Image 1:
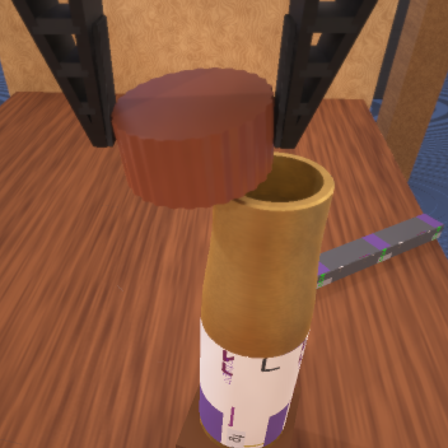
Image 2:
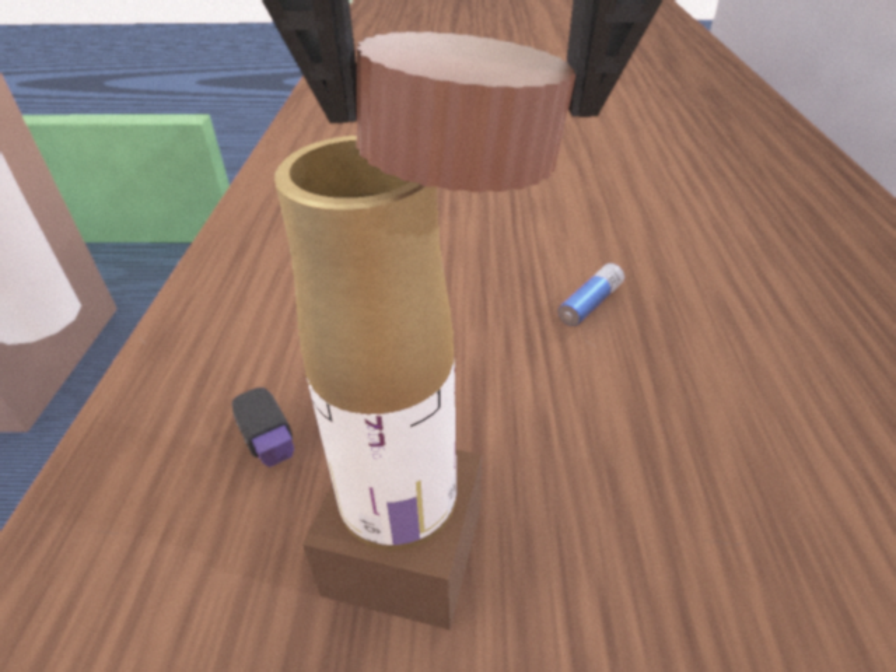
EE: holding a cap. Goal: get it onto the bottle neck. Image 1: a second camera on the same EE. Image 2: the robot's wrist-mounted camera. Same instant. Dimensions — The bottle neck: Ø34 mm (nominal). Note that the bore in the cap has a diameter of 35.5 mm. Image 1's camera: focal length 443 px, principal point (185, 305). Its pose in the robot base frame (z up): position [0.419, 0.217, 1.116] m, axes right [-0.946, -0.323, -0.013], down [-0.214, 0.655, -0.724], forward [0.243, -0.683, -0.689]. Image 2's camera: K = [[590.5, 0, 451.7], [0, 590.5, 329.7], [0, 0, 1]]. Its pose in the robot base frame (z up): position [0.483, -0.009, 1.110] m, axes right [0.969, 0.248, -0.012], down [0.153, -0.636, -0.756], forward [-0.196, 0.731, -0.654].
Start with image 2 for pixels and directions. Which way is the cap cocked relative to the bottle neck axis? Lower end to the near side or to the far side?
Near side
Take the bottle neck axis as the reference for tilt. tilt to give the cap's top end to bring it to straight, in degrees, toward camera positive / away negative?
+3.7°
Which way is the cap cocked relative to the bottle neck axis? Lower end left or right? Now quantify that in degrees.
Left, 7.0°
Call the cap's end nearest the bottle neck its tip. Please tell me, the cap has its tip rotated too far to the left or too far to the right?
Too far to the left.
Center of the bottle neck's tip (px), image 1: (273, 176)
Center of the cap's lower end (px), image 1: (198, 165)
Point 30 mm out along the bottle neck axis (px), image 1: (289, 60)
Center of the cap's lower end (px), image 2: (457, 151)
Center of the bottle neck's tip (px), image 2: (356, 166)
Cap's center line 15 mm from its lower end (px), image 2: (465, 74)
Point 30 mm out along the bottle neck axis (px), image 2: (336, 8)
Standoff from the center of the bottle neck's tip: 3 mm
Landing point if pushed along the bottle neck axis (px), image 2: (457, 164)
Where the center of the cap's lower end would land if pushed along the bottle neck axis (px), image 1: (198, 175)
